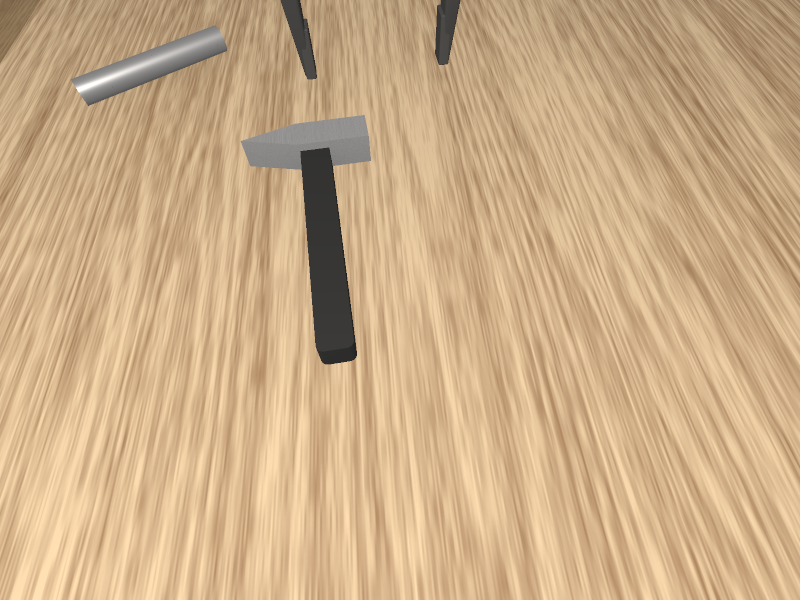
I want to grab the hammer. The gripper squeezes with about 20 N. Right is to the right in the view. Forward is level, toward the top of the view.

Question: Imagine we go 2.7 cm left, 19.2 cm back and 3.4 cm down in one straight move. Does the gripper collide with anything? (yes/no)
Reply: no
